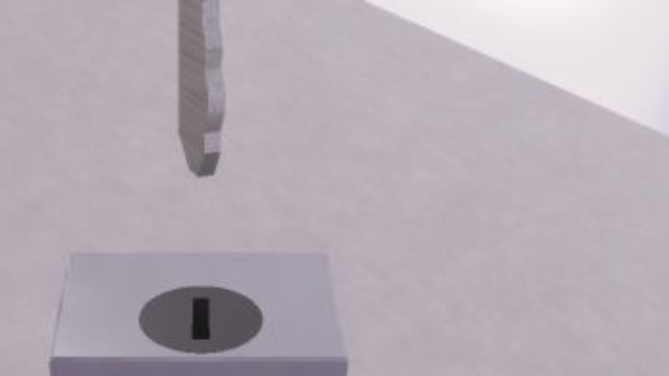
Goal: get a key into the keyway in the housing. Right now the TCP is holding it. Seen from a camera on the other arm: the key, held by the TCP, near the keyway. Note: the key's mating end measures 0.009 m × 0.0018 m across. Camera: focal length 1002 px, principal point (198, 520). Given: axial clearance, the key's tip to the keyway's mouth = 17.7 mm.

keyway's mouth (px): (200, 318)
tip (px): (201, 172)
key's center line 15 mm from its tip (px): (203, 22)
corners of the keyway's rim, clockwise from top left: (192, 298), (209, 298), (209, 339), (192, 339)
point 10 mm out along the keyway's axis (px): (201, 242)
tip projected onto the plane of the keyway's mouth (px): (201, 312)

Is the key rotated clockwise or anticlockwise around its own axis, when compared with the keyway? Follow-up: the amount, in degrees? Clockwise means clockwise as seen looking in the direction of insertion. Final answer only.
anticlockwise, 22°

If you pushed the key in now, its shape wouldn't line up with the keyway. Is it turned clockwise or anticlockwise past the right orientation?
It's turned anticlockwise past it.

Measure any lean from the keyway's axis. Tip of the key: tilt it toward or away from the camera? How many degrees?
Away, 6°

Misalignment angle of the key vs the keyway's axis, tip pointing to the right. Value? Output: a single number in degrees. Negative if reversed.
-1
